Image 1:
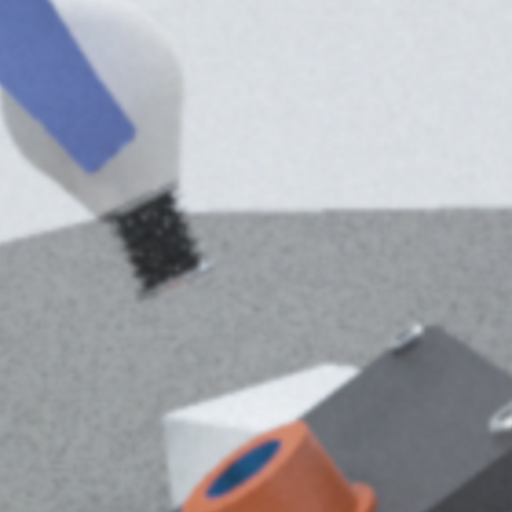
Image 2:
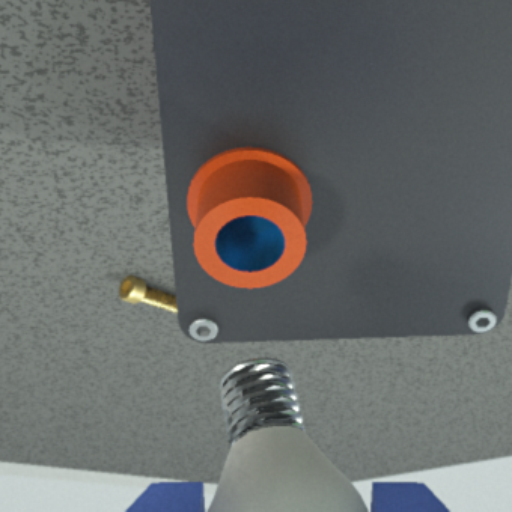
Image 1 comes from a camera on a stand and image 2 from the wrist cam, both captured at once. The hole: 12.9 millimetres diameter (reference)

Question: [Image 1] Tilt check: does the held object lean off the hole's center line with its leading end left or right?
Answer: Left

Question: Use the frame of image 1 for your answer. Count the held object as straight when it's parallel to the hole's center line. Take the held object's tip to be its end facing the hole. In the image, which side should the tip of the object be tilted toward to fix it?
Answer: Right

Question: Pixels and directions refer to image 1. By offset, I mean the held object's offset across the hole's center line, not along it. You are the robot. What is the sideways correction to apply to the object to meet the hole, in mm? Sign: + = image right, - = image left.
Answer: -7.5 mm

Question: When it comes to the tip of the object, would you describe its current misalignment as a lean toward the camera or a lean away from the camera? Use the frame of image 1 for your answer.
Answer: Toward
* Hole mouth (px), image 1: (243, 468)
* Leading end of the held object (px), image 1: (176, 284)
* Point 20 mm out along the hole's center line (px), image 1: (155, 352)
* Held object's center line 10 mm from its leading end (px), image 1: (145, 213)
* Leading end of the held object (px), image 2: (255, 377)
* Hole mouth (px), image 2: (250, 244)
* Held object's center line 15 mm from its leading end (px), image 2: (272, 466)
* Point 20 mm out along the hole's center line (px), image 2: (250, 319)
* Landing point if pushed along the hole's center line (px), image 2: (253, 276)
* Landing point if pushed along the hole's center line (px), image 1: (286, 434)
